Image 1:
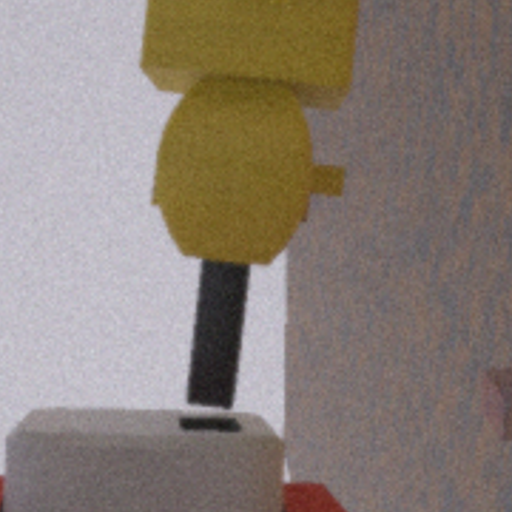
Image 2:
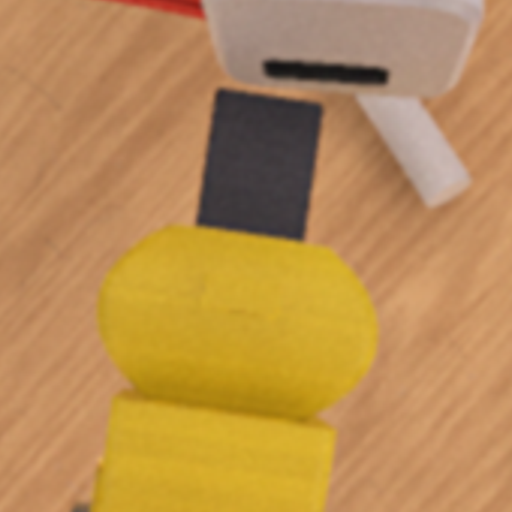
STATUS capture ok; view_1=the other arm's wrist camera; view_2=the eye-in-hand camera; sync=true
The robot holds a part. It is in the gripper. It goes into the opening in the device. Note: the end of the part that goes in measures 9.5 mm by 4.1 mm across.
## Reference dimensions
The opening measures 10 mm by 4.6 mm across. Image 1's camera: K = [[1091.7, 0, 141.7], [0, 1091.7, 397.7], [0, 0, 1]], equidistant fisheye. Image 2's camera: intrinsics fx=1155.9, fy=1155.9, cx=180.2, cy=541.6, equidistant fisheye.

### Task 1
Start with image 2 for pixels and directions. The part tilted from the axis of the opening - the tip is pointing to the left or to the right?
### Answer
Right
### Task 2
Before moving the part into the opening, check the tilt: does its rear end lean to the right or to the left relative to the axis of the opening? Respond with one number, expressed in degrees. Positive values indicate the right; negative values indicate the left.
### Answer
-4.1
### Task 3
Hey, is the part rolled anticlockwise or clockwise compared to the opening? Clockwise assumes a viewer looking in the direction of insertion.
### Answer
Clockwise
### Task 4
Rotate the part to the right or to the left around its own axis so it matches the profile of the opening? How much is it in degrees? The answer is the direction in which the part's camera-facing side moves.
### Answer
5.7 degrees left
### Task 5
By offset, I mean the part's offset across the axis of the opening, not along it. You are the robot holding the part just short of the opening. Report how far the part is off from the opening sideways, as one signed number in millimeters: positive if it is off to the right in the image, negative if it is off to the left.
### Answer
-4.8 mm
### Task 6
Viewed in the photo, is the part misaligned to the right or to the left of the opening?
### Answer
Left
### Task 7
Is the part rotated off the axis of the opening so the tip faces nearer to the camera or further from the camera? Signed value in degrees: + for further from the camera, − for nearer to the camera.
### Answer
-4.9
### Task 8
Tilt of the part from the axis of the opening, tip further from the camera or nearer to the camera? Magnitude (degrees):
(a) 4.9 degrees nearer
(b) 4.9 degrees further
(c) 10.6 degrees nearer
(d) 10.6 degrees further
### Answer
a
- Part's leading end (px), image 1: (211, 398)
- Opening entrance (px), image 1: (209, 423)
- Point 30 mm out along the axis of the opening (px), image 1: (217, 105)
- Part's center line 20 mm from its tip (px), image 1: (237, 175)
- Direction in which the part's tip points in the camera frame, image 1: [-0.11, 0.98, 0.17]
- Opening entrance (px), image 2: (325, 72)
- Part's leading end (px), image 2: (269, 99)
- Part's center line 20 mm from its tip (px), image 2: (236, 321)
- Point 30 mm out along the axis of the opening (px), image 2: (301, 408)
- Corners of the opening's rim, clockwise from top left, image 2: (268, 60), (384, 69), (381, 85), (270, 77)
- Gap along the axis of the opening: 2.9 mm
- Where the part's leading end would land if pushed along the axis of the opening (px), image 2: (271, 68)
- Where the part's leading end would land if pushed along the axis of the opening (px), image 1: (210, 430)
